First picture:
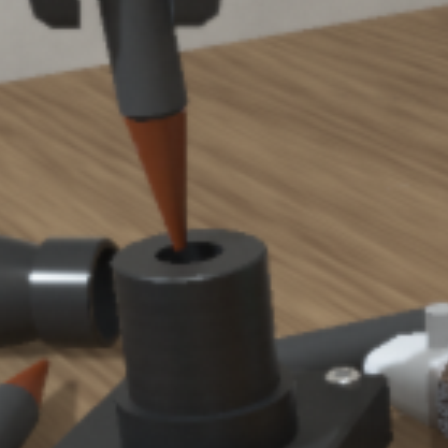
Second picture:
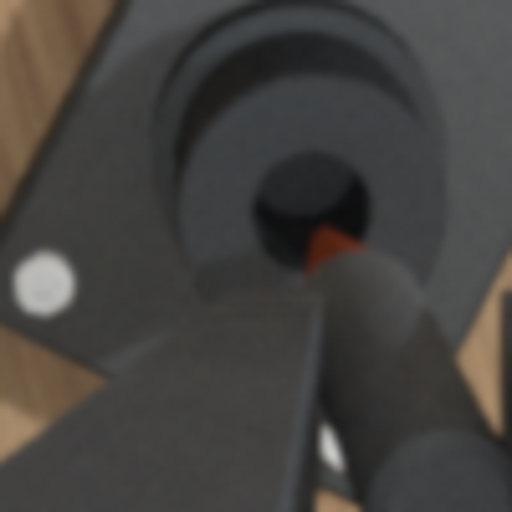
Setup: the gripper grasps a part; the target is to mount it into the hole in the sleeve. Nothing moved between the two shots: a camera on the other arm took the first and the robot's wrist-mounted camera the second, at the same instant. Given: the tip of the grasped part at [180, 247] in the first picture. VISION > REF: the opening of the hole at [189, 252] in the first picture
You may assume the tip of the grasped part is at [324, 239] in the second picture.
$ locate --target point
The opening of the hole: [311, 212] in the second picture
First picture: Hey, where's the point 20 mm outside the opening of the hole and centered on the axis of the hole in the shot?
[173, 111]
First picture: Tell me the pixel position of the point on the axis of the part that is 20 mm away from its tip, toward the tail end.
[153, 107]
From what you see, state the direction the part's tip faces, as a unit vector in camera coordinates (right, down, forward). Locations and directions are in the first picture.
[0.12, 0.90, 0.41]
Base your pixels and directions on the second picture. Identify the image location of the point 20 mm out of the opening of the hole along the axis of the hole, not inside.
[325, 279]
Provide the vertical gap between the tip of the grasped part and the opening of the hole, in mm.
0.2
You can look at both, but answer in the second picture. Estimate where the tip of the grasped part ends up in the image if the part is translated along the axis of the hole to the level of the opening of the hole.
[324, 238]
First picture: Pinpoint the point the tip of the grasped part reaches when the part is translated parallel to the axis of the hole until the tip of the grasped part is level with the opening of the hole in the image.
[180, 248]
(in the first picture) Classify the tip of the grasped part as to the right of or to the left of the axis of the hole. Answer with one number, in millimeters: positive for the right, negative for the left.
-1.2
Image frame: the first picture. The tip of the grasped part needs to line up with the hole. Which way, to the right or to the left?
right
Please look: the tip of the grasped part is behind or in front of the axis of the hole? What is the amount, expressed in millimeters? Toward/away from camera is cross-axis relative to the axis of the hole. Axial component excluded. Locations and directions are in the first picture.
2.0 mm behind
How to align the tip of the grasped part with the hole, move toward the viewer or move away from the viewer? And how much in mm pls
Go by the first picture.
2.0 mm toward
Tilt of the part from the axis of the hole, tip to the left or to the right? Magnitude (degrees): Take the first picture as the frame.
4° right
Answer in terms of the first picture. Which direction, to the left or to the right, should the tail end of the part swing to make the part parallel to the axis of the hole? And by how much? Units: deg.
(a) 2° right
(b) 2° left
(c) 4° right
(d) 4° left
c
